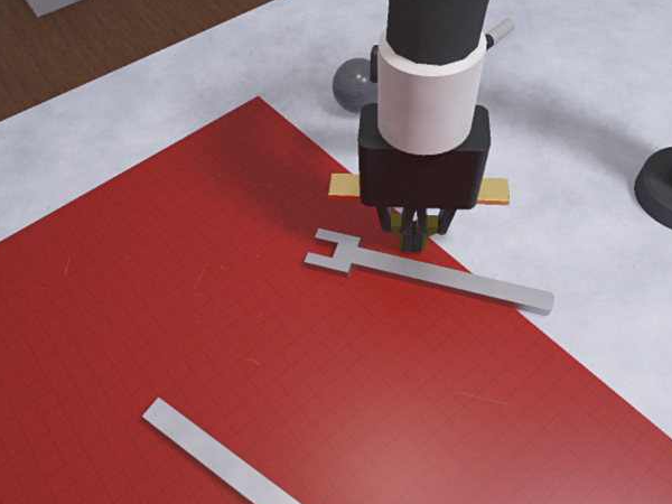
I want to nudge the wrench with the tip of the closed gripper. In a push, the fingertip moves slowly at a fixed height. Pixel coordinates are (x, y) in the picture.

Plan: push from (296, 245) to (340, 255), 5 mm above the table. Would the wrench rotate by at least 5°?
No
